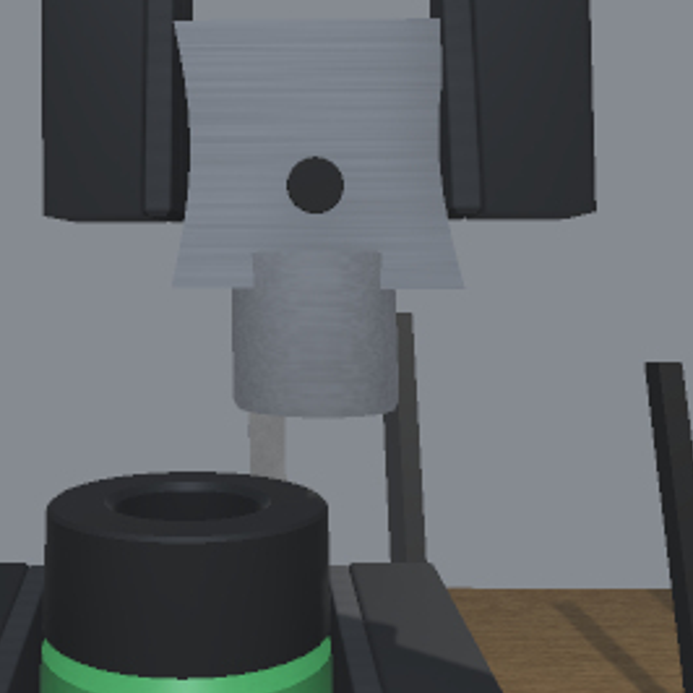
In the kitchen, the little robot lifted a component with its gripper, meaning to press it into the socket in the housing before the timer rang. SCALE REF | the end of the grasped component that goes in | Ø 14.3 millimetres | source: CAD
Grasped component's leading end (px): (315, 406)
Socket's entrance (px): (188, 499)
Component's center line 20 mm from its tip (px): (310, 175)
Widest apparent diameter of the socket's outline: 151 px
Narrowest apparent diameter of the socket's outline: 36 px
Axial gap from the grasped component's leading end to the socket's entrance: 11 mm
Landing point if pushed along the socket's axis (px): (317, 543)
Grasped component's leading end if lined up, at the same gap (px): (188, 385)
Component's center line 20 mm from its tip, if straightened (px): (310, 175)
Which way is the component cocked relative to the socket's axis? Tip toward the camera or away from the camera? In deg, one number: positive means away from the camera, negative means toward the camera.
0
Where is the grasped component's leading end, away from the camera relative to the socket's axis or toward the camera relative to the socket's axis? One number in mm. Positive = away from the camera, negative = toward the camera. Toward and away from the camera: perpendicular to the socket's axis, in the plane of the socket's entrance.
-15
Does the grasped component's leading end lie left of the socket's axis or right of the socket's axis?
Right
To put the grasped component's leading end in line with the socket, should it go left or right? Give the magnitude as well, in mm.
Left, 12 mm
